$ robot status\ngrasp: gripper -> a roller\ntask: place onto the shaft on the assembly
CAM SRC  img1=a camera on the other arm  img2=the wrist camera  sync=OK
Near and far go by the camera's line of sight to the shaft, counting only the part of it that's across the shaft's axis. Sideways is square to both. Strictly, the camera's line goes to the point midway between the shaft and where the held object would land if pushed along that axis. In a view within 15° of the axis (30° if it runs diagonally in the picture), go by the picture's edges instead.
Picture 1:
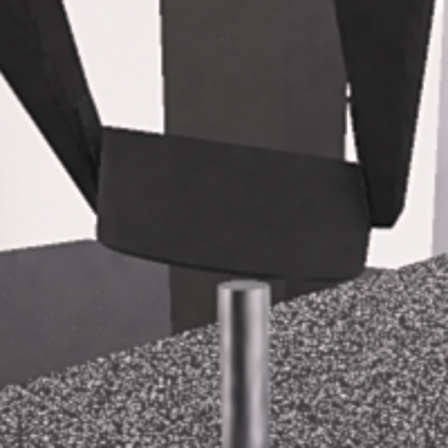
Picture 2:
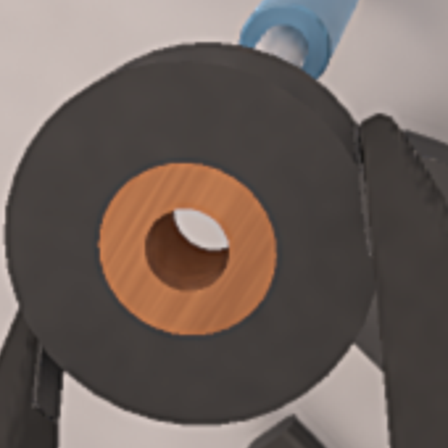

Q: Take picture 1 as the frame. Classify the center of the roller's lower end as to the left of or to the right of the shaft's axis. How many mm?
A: 1.7 mm left

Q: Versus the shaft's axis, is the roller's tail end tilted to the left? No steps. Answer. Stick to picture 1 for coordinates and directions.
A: no

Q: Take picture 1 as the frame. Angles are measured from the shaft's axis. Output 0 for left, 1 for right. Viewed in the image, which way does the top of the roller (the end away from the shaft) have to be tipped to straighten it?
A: 0

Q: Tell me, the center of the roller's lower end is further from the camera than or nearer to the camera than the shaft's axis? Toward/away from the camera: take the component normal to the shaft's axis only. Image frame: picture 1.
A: nearer

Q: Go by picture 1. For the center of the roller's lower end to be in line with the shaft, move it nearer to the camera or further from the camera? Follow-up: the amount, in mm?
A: 3.2 mm further
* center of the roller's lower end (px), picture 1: (232, 257)
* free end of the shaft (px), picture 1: (243, 285)
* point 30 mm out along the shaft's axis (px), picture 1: (241, 82)
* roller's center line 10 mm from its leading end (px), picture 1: (240, 189)
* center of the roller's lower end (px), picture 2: (212, 211)
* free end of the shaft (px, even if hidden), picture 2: (205, 171)
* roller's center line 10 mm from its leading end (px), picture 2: (197, 234)
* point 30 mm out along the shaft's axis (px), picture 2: (140, 274)
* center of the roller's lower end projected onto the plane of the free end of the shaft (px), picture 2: (220, 197)
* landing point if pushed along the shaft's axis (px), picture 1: (232, 289)
